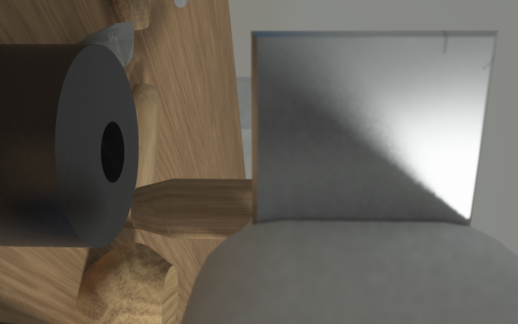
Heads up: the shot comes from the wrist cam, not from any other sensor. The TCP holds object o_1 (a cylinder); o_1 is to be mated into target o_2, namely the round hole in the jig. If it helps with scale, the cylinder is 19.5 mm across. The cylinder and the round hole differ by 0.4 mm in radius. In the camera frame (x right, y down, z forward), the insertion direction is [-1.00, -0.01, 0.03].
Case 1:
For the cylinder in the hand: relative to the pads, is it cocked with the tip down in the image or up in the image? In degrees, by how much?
0°
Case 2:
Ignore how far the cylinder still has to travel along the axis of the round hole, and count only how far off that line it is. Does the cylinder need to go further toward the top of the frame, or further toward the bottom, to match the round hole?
Further toward the top
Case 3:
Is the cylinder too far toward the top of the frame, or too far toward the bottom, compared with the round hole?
Too far toward the bottom
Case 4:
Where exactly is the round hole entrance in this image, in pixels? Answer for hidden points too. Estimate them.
[113, 152]
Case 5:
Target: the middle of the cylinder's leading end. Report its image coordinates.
[137, 207]
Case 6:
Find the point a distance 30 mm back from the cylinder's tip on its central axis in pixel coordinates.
[228, 208]
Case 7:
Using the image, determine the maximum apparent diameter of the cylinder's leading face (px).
41 px
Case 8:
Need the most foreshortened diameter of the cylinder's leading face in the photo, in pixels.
13 px
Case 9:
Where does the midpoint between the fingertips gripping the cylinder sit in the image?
[293, 200]
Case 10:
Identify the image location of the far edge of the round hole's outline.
[124, 154]
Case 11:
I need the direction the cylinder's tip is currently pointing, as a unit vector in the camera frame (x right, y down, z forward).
[-1.00, -0.01, 0.03]
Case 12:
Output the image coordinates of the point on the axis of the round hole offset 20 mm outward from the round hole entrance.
[173, 152]
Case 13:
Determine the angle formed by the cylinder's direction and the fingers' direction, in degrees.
90°
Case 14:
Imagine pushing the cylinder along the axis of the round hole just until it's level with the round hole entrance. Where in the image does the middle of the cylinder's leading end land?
[113, 207]
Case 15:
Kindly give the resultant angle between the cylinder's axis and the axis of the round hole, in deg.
0°
